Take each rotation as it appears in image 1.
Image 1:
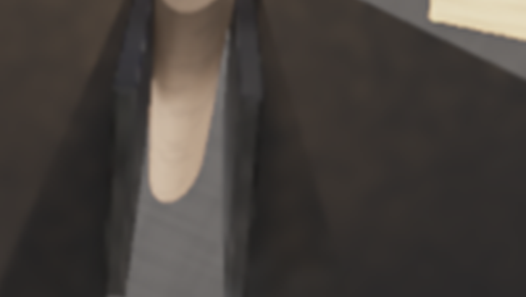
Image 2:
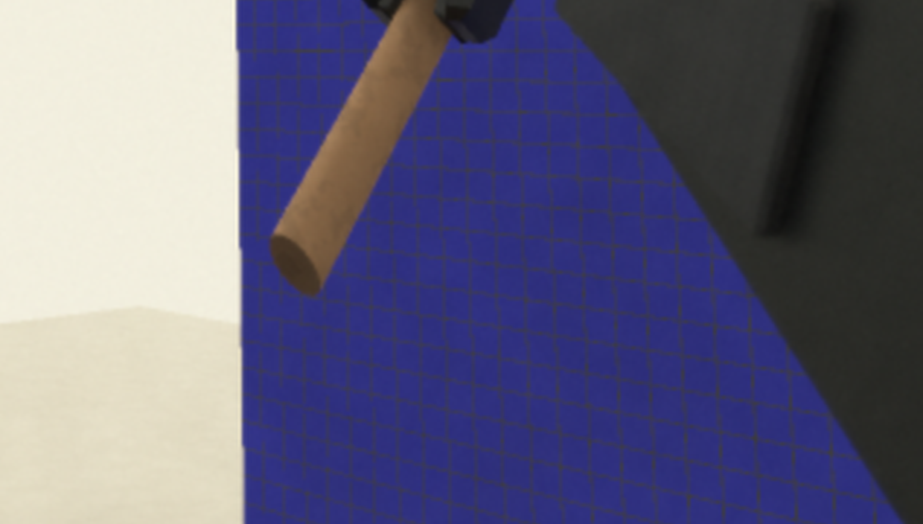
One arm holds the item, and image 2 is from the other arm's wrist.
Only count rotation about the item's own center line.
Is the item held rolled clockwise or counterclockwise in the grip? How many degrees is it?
clockwise, 15 degrees
